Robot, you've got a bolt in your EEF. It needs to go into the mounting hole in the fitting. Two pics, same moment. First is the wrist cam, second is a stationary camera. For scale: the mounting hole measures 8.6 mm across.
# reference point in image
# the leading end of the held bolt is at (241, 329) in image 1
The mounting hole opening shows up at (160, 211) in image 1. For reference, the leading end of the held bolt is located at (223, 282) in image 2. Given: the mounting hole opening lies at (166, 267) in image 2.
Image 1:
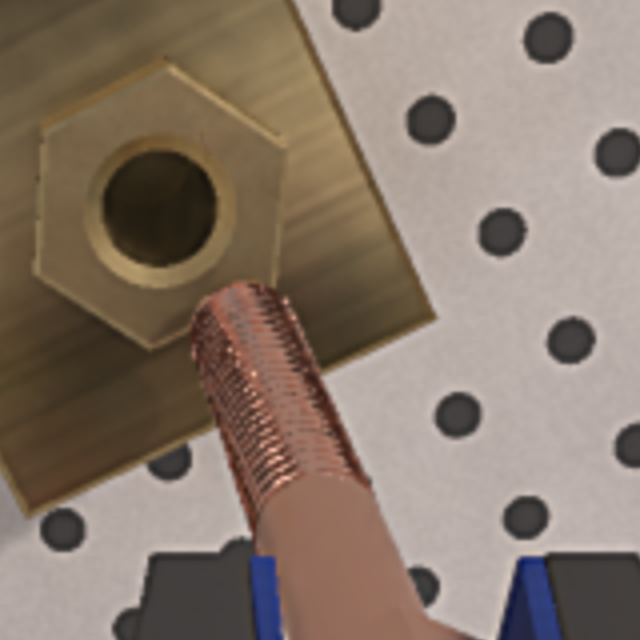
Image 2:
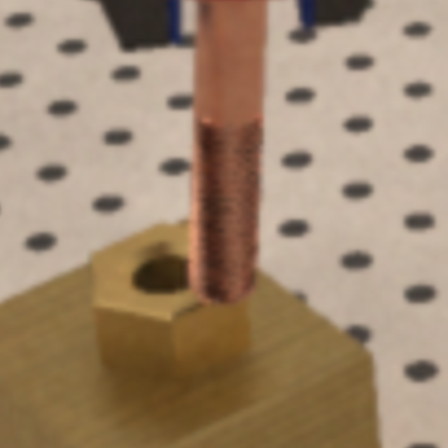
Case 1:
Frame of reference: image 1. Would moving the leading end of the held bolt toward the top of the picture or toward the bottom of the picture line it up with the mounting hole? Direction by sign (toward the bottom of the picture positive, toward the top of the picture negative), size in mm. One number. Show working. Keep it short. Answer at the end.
Tip at (241, 329), mounting hole at (160, 211)
Gap along the axis ≈ 2.3 mm
Pushed straight in, it lands at (238, 323)
Its miss has a component of 112.2 px toward the bottom of the picture
Scale that way ≈ 13.65 px/mm
Offset = 112.2 / 13.65 = 8.2 mm
=> -8.2

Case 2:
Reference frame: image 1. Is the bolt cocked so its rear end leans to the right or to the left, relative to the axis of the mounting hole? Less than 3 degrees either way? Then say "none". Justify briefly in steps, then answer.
Tip at (241, 329)
30 mm back along its center line: (319, 533)
If it were straight, that would be at (284, 427)
The difference has a component of 41.8 px to the right
At about 16.8 px/mm, that's 41.8 / 16.8 = 2.5 mm
Its rear end leans asin(2.5 / 30) = 5° that way, so its tip points to the left
=> Right

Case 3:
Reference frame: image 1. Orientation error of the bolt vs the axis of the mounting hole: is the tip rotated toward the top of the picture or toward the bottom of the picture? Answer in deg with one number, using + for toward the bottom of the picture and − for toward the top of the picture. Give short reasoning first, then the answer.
Tip at (241, 329)
30 mm back along its center line: (319, 533)
If it were straight, that would be at (284, 427)
The difference has a component of 110.5 px toward the bottom of the picture
At about 16.24 px/mm, that's 110.5 / 16.24 = 6.8 mm
Its rear end leans asin(6.8 / 30) = 13° that way, so its tip points toward the top of the picture
=> -13
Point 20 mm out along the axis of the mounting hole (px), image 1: (175, 254)
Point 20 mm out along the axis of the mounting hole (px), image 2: (148, 126)
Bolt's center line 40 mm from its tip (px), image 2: (231, 33)
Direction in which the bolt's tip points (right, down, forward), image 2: [-0.14, 0.70, 0.70]
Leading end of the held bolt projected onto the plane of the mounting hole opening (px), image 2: (225, 299)
